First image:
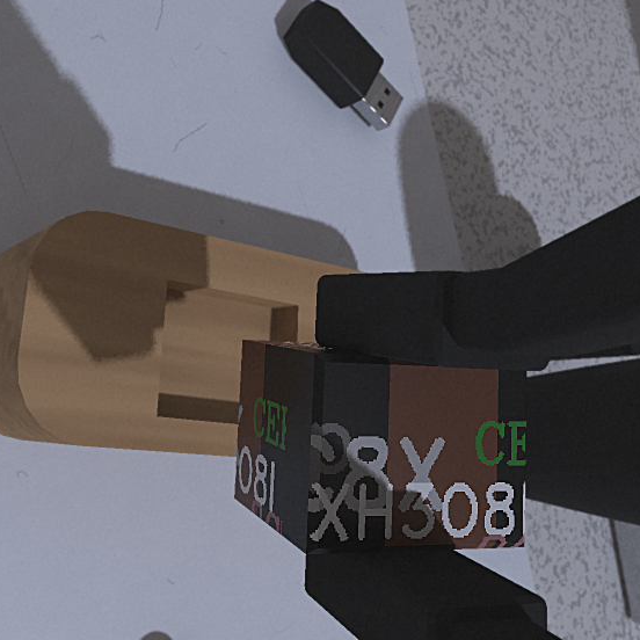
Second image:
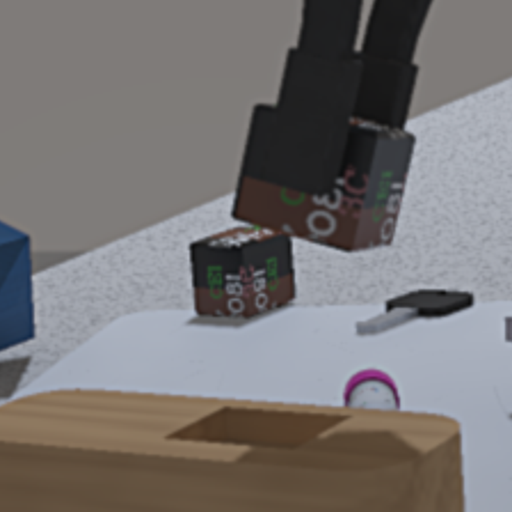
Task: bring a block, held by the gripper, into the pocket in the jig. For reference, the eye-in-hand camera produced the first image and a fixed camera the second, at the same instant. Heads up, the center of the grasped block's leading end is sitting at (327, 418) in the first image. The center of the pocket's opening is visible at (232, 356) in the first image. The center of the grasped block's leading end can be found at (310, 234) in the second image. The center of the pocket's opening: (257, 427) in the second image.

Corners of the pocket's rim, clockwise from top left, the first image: (167, 279), (298, 305), (294, 429), (156, 416)
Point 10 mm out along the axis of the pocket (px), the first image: (266, 353)
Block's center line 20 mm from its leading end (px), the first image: (413, 449)
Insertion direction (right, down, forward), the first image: [-0.51, 0.21, 0.84]
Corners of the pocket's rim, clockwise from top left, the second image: (161, 438), (224, 406), (353, 415), (293, 449)
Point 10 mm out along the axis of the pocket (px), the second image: (253, 377)
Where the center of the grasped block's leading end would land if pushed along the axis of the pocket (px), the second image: (324, 414)
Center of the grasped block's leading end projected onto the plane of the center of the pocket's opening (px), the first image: (187, 416)
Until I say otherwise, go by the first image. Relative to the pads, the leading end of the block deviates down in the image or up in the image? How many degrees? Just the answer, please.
0.0°
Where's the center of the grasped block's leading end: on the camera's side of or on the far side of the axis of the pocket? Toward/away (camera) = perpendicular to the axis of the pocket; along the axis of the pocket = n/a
Camera's side
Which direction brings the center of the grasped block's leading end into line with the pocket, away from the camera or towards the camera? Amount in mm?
Away, 10 mm
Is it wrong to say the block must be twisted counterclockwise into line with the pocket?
Yes
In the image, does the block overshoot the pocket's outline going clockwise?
No.
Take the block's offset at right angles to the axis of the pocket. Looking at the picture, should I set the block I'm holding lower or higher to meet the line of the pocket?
higher
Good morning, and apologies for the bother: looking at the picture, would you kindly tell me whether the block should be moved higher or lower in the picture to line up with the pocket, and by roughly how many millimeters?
Higher, by 10 mm
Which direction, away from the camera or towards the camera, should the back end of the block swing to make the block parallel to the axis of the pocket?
Away
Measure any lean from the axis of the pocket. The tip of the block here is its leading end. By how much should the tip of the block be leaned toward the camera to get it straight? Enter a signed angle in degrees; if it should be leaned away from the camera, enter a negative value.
15.1°
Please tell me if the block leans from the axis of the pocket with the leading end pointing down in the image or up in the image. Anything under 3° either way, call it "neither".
Up
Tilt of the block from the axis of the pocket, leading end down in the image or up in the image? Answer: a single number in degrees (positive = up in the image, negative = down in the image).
7.9
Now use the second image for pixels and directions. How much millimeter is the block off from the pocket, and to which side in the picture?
13 mm to the right
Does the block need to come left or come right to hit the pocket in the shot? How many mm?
Left, 13 mm
